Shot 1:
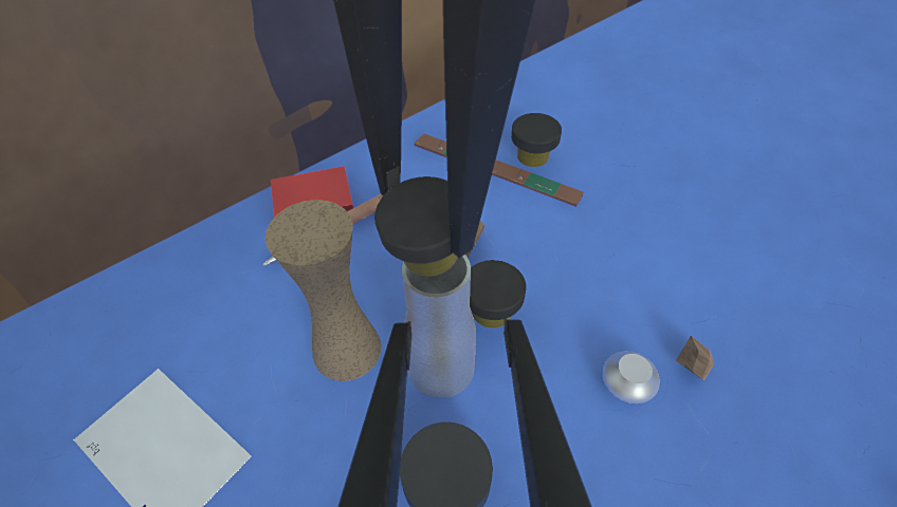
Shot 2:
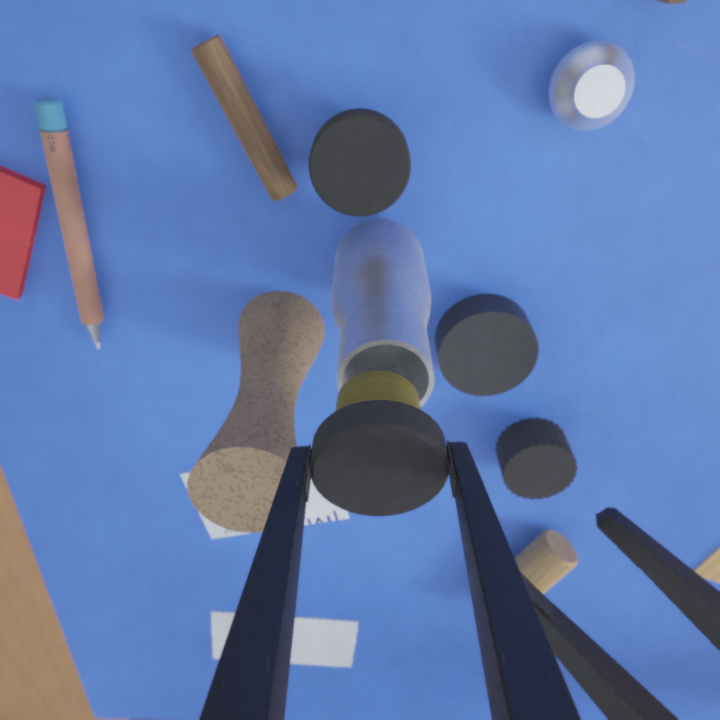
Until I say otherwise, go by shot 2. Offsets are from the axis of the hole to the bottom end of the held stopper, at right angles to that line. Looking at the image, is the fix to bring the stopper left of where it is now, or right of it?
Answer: The fix is to bring it right.
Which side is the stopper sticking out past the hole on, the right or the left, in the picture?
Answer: left
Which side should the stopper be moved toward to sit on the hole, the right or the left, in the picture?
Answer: right
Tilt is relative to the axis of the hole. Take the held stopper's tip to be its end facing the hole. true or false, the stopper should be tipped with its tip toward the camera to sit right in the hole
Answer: false
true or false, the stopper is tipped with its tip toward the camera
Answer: true
